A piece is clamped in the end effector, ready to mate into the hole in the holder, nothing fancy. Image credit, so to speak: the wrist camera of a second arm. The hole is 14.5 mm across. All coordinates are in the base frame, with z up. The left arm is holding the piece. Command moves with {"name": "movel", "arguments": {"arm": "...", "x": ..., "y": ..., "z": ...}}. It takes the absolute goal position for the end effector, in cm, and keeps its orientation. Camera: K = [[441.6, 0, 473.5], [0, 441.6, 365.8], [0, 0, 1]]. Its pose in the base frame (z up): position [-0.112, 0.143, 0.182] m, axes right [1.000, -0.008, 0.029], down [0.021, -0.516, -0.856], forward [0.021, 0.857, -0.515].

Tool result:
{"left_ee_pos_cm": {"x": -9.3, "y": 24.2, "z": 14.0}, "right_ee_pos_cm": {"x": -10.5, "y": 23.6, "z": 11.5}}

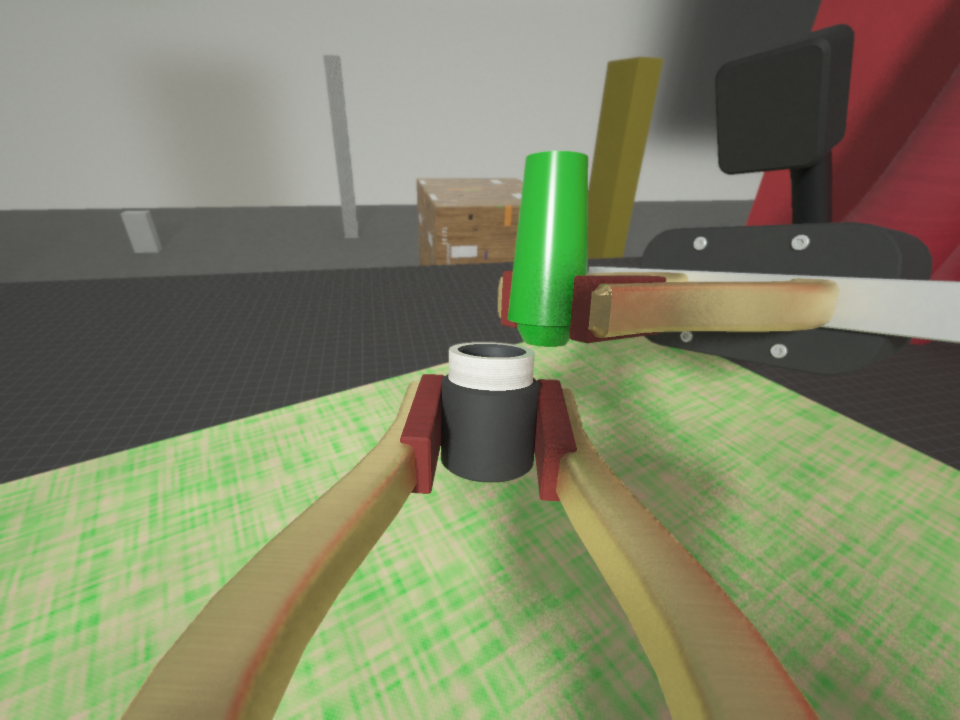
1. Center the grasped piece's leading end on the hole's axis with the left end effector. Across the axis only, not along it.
{"name": "movel", "arguments": {"arm": "left", "x": -10.7, "y": 23.4, "z": 14.3}}
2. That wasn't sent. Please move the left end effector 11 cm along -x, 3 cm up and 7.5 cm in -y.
{"name": "movel", "arguments": {"arm": "left", "x": -20.3, "y": 16.7, "z": 17.0}}
